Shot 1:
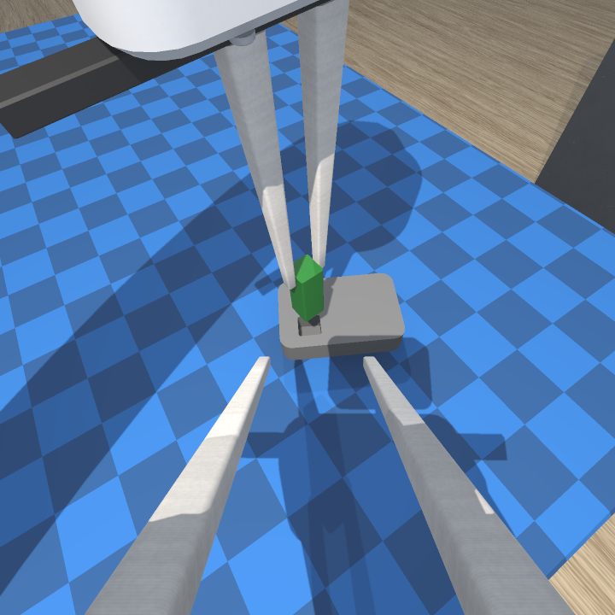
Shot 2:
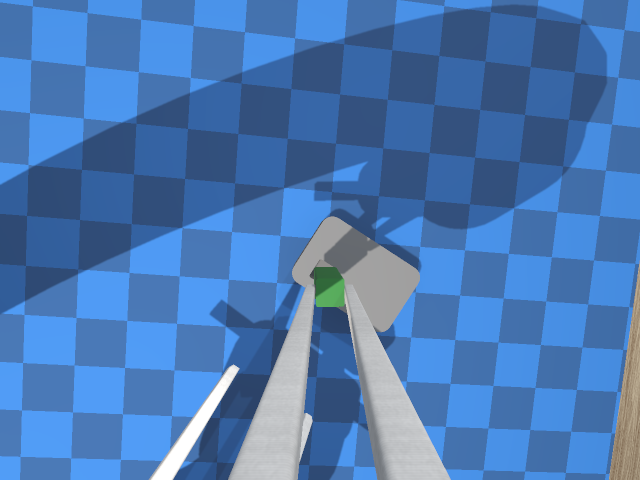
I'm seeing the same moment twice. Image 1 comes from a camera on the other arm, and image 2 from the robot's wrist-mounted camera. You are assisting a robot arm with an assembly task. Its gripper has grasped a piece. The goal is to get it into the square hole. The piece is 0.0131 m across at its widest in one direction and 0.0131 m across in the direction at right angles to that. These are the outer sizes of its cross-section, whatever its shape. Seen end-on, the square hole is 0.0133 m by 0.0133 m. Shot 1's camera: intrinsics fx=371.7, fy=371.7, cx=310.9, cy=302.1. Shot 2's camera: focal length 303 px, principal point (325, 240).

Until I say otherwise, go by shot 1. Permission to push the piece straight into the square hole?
Not yet. Roll the piece 33.0 degrees clockwise, as seen from its back end. Then guide it straight in.
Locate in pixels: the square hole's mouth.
(309, 325)
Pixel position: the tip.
(307, 308)
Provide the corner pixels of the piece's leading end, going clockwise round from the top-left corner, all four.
(291, 306), (310, 294), (324, 309), (305, 322)
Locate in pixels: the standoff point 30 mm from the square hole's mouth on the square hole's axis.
(306, 296)
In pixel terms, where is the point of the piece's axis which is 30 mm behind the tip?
(305, 274)
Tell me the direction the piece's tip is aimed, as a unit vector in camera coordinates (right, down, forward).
[0.04, 0.56, 0.83]
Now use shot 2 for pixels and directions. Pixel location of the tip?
(325, 278)
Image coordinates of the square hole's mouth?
(323, 273)
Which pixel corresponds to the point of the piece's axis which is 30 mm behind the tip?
(329, 290)
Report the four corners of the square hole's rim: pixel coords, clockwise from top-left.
(320, 258), (338, 269), (326, 287), (308, 276)
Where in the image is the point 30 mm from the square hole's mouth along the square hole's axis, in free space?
(326, 282)
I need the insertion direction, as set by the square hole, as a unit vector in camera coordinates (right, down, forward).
[-0.06, -0.06, 1.00]
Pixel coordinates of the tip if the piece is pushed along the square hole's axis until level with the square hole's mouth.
(323, 273)
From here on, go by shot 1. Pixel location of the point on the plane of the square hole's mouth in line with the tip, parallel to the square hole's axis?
(309, 325)
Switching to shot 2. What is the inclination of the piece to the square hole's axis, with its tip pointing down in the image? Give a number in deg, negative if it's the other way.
-0.1
